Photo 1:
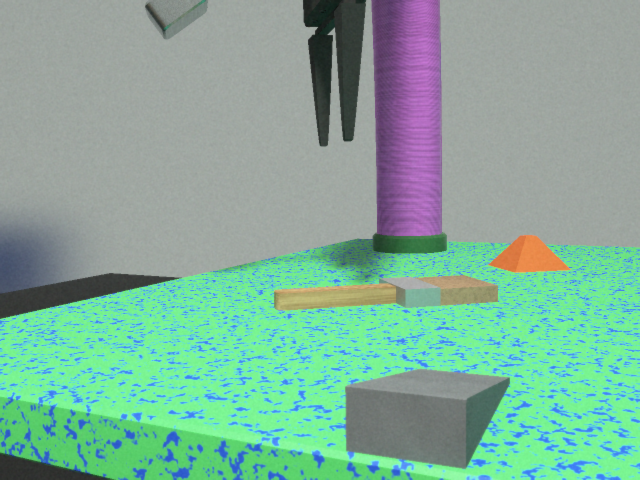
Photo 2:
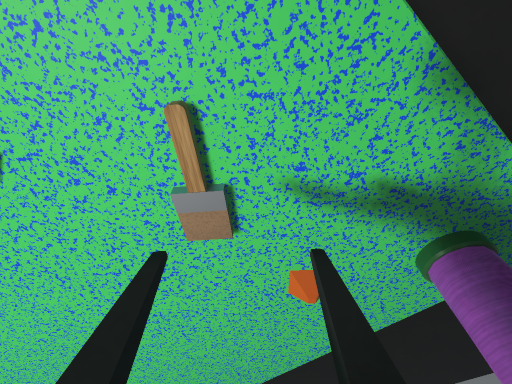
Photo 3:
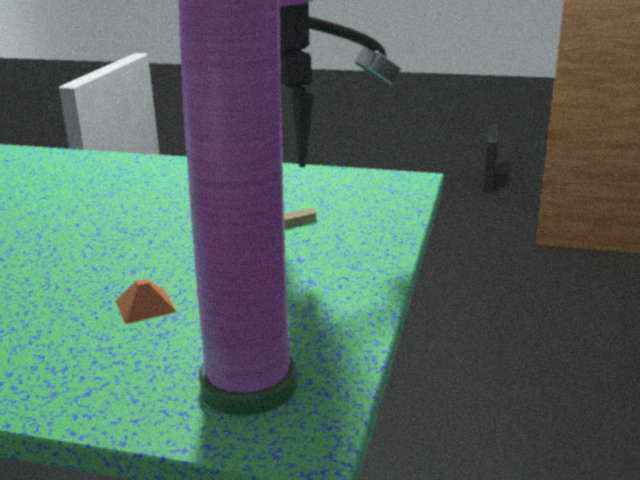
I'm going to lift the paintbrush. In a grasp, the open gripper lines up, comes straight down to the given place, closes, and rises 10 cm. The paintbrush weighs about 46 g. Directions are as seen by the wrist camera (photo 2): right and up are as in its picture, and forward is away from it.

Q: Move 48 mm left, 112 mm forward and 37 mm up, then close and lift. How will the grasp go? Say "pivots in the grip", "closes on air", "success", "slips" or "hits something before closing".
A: success

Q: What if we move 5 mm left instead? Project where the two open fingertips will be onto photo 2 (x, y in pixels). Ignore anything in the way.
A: (158, 253) and (301, 251)

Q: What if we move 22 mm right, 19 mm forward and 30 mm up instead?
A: (211, 200) and (336, 198)

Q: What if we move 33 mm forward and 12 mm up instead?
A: (184, 225) and (299, 223)

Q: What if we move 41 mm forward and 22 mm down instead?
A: (187, 268) and (297, 266)
